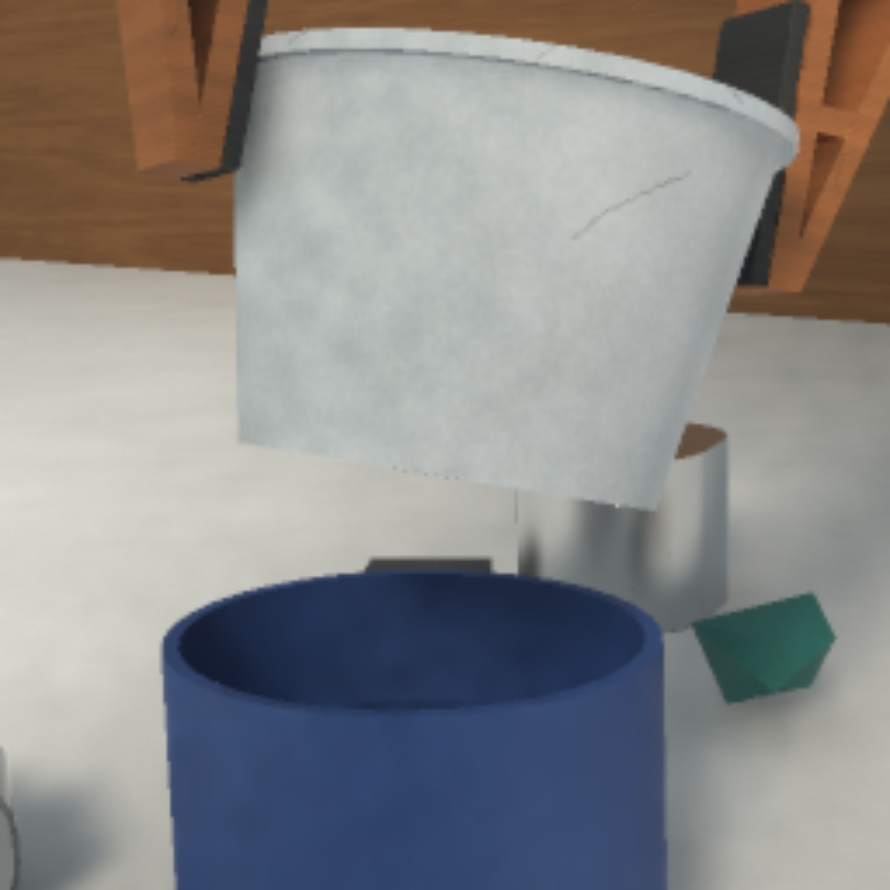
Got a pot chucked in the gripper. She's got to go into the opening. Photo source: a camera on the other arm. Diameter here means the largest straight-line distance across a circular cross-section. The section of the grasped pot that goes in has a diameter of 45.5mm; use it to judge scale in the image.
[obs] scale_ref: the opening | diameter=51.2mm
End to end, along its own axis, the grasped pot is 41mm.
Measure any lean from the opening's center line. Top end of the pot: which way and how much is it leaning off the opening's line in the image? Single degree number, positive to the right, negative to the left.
11.2°

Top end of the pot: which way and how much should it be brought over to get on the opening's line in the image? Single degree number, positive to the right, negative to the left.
-11.2°

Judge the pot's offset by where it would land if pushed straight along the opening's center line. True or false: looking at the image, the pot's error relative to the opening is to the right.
True

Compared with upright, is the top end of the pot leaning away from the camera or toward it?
away

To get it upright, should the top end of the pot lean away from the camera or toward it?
toward
